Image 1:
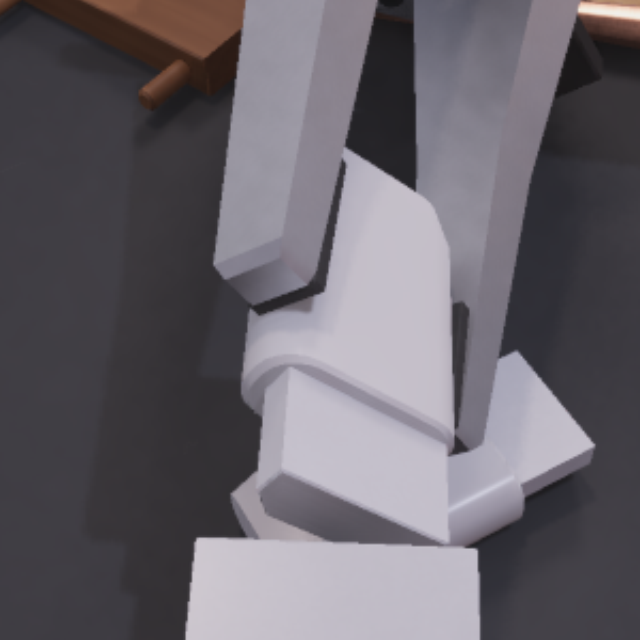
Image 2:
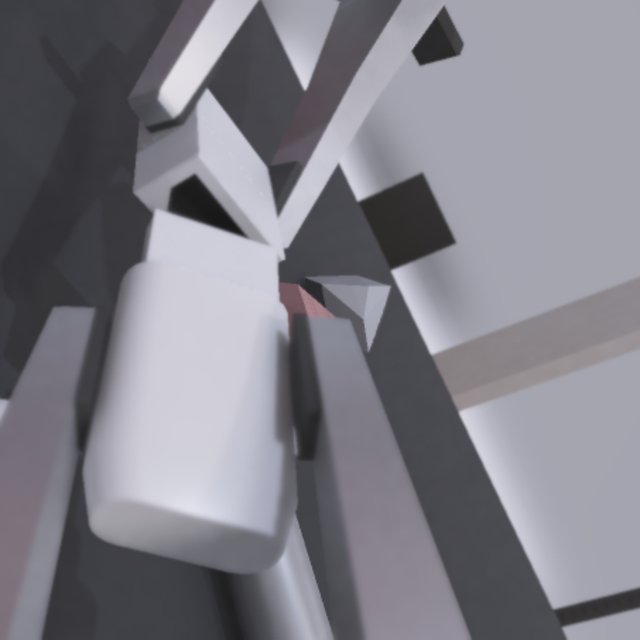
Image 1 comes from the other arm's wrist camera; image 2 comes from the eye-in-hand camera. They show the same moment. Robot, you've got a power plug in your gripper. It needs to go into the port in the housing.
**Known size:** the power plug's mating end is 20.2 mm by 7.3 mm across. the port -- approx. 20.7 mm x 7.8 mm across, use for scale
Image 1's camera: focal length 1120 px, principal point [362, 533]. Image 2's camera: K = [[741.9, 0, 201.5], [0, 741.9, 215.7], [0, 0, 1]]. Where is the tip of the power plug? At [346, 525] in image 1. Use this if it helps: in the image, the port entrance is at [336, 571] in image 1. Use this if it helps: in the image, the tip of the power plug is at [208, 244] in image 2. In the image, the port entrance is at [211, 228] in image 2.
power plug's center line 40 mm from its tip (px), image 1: [357, 244]
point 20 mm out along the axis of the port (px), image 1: [343, 398]
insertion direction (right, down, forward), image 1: [-0.03, 0.88, -0.46]
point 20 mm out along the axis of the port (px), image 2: [217, 310]
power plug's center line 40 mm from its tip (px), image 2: [192, 466]
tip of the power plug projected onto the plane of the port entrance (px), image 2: [207, 225]
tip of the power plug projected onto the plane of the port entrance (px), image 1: [344, 572]

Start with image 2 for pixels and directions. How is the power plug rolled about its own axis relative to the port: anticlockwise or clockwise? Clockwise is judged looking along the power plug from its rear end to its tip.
anticlockwise

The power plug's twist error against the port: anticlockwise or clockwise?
The twist error is anticlockwise.

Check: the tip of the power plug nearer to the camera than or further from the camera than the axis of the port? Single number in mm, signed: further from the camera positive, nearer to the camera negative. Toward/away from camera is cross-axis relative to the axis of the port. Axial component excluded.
-0.6

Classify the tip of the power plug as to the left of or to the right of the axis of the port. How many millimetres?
left, 0.7 mm

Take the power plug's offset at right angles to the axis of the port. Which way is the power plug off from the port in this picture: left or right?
left

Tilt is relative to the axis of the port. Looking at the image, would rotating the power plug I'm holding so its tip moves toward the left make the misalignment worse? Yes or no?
No

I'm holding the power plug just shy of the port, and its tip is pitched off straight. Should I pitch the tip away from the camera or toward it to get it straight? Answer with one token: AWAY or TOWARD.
AWAY

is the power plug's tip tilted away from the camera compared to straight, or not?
no
